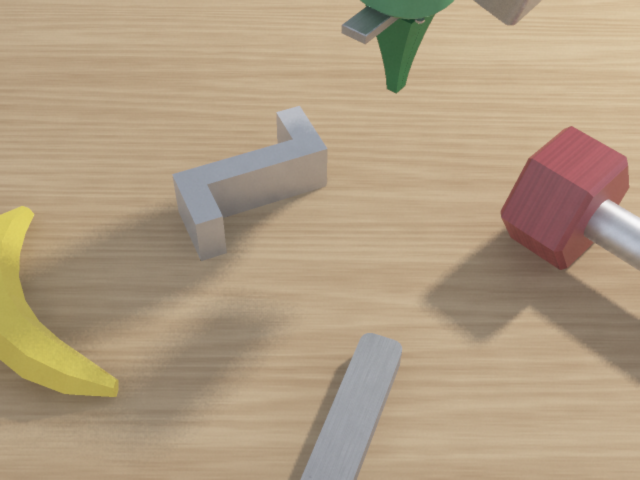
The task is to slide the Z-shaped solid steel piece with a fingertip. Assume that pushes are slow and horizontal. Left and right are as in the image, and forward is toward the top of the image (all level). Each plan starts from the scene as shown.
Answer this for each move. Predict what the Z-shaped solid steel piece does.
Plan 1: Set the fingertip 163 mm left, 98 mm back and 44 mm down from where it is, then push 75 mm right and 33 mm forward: It slides, and turns counterclockwise by about 20° (seen from above).
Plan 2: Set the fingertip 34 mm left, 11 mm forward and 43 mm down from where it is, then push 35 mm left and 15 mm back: It slides, and turns counterclockwise by about 10° (seen from above).
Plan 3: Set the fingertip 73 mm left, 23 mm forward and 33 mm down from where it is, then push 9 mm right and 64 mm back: It slides, and turns clockwise by about 30° (seen from above).
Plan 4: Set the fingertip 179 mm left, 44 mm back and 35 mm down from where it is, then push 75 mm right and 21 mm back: It slides, and turns counterclockwise by about 20° (seen from above).
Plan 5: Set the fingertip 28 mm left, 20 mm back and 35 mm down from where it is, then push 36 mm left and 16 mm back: It slides along with almost no turn.
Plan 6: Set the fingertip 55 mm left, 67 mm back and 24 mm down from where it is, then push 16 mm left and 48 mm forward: It slides, and turns counterclockwise by about 30° (seen from above).
